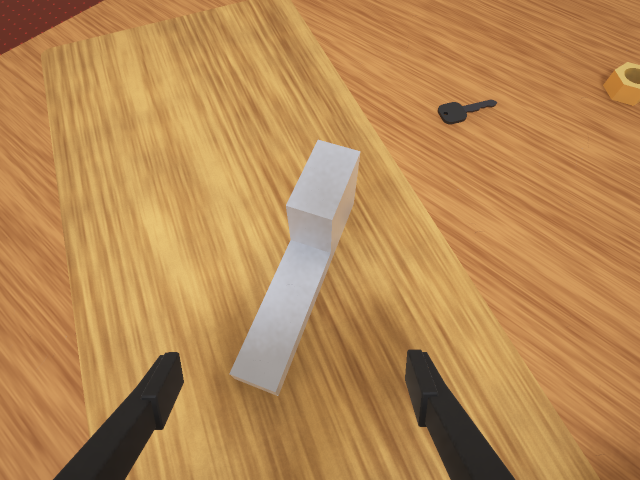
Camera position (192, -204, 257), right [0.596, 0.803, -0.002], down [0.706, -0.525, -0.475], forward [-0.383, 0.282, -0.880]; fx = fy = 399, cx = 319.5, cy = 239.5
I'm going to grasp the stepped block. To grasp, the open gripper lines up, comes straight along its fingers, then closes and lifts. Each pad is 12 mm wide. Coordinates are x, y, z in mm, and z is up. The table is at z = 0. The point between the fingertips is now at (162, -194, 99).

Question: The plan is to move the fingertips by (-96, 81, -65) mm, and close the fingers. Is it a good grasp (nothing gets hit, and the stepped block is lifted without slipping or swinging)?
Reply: Yes.

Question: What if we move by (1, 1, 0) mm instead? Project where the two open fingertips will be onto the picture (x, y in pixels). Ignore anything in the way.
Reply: (186, 368) and (410, 365)

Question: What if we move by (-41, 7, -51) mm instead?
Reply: (186, 314) and (345, 312)
